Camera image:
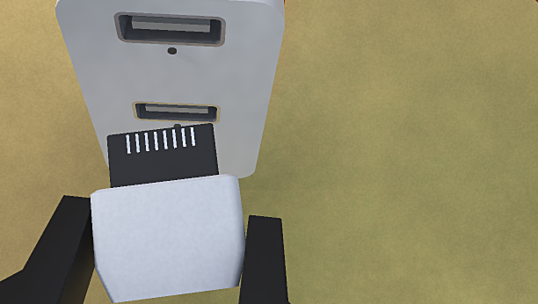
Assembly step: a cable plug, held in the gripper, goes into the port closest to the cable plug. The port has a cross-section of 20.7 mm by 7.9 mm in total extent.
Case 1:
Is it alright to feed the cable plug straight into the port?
Not yet. Tilt the cable plug's tail end 11° to the left and 15° toward the viewer, pivoting on its leading end. Roll it 3° clockwise, as seen from its tail end. Move the cable plug 4.4 mm toward the viewer. Then slide it straight in.
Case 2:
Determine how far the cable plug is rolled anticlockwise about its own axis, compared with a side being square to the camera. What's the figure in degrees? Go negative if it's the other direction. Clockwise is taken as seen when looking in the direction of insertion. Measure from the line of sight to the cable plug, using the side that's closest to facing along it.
+6
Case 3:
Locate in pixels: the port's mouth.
(170, 29)
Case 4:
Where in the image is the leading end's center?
(161, 133)
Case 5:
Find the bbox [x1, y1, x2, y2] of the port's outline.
[117, 14, 221, 44]
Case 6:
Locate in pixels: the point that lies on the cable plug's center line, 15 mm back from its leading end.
(169, 210)
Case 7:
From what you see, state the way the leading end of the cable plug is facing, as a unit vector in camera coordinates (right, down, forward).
[-0.12, -0.97, 0.23]
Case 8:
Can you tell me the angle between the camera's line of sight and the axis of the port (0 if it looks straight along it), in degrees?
50
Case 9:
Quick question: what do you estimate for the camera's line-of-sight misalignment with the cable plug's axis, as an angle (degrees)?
76
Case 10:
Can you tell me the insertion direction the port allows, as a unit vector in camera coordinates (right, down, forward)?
[0.02, -0.87, 0.49]
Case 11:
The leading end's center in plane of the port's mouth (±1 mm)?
No
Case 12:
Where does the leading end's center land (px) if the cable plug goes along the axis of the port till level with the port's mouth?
(170, 43)
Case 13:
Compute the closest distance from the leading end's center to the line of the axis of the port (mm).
4.4
